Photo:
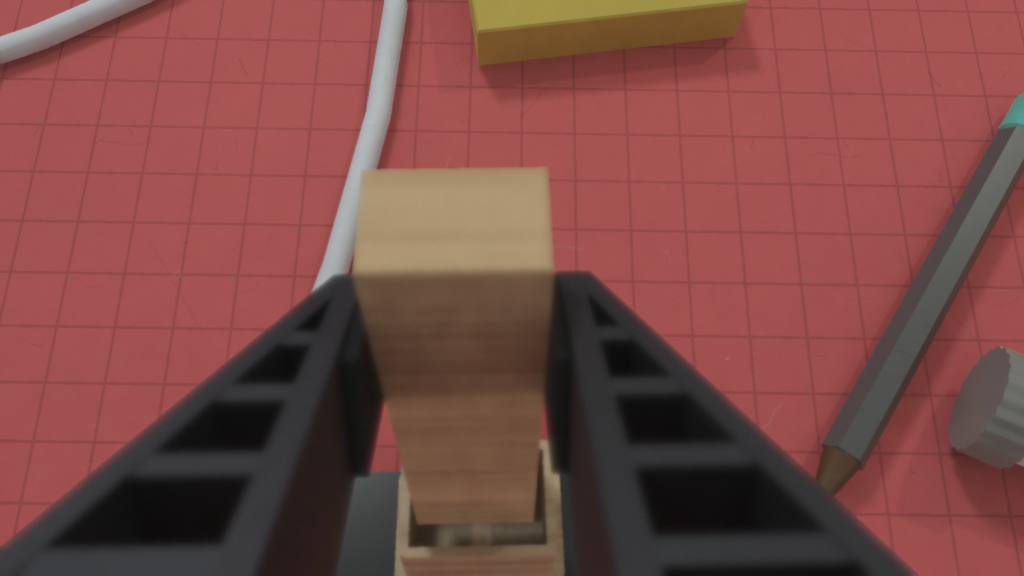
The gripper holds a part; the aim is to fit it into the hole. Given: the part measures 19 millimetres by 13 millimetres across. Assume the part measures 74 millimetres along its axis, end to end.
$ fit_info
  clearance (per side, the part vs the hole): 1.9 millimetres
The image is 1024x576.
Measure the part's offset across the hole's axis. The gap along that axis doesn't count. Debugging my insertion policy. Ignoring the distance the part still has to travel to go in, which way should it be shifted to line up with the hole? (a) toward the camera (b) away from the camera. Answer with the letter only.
a

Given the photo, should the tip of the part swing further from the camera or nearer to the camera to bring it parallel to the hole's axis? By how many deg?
0 degrees
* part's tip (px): (475, 485)
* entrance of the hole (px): (477, 496)
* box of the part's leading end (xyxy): [417, 448, 533, 525]
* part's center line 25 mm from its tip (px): (470, 424)
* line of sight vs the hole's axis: 20 degrees
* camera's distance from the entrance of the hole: 15.4 cm
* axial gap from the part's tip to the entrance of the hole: 1.4 mm
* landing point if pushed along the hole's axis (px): (475, 488)
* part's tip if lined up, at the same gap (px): (477, 493)
